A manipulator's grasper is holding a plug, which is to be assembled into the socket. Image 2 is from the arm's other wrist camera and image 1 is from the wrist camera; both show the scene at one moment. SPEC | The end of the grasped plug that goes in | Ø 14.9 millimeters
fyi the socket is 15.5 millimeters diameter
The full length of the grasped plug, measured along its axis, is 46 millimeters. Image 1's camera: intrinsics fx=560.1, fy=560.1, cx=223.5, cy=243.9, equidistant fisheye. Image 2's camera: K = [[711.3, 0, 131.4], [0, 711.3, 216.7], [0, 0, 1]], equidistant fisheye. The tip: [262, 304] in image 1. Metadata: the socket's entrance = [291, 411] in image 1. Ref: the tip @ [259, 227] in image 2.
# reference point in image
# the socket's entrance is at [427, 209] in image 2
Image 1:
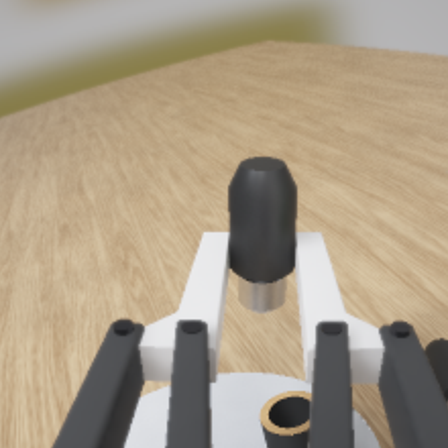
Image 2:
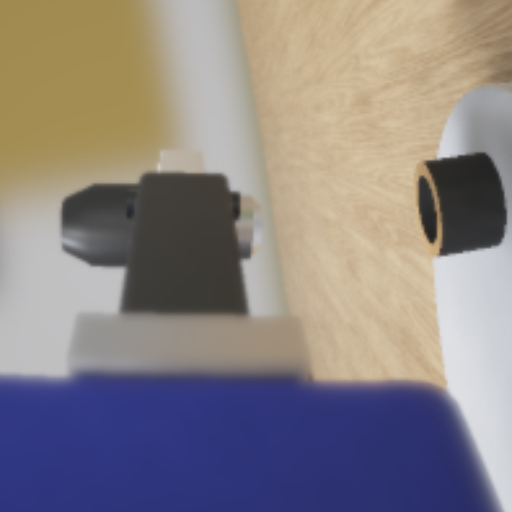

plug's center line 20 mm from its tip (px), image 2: [173, 226]
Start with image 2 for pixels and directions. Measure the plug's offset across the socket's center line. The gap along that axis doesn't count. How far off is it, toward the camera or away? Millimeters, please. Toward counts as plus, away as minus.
-9.9 mm
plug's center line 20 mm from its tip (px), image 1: [262, 246]
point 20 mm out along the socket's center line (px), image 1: [281, 366]
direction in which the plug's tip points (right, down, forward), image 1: [0.03, 0.90, 0.44]
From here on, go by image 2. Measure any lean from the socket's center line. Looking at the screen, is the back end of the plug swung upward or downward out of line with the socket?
upward
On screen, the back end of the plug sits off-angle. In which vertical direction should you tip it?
Down
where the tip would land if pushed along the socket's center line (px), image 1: [282, 394]
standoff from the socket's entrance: 37.8 mm
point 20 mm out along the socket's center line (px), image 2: [341, 223]
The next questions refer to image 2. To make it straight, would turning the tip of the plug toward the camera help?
Yes
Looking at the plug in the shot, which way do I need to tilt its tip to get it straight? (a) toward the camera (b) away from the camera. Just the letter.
a
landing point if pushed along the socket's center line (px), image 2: [415, 202]
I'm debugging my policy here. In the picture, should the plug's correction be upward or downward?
Downward
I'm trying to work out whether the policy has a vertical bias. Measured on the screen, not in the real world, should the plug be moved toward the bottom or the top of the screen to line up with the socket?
Bottom
